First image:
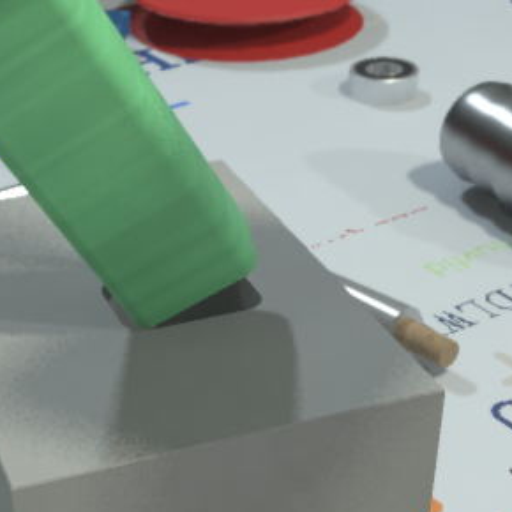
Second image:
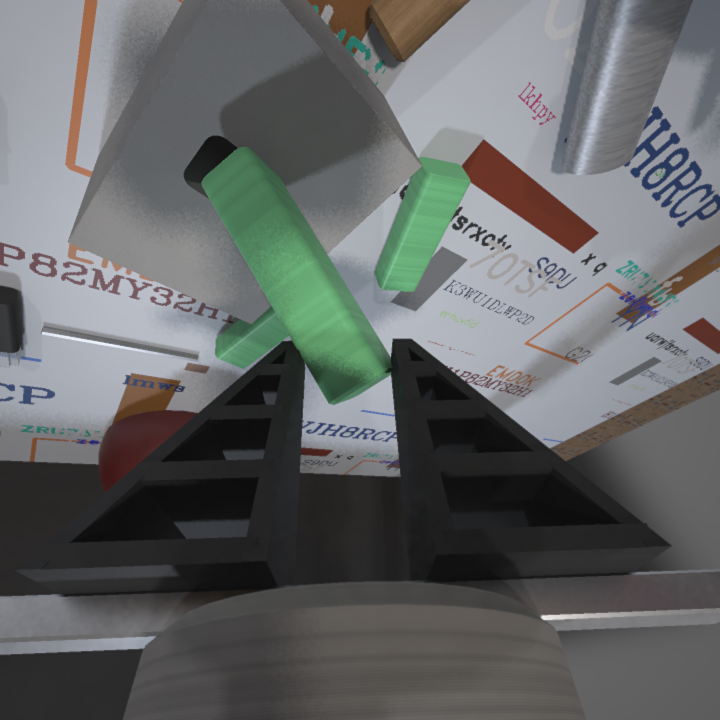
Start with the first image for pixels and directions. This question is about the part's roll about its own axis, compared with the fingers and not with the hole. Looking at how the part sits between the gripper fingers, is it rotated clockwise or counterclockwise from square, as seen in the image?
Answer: Counterclockwise
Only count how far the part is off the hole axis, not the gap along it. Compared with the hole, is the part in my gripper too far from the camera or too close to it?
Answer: It's too close to the camera.
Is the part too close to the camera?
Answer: Yes.
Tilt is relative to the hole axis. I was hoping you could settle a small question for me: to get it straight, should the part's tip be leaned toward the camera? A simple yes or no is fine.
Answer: Yes
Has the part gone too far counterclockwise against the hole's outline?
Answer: No
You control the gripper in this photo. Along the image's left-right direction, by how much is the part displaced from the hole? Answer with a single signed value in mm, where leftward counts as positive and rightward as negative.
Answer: -2.4 mm
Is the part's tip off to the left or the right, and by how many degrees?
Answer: The right, 29°
